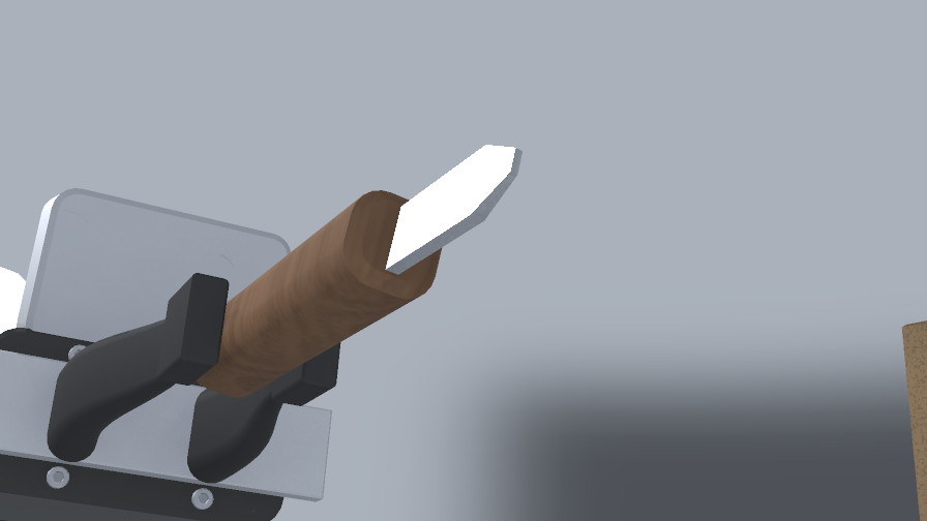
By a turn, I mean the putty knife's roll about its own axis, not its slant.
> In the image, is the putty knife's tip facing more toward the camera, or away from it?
Toward
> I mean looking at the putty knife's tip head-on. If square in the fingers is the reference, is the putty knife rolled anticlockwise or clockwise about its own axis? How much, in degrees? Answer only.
8° clockwise
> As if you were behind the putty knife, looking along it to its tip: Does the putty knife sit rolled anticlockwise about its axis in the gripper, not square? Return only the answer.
Yes
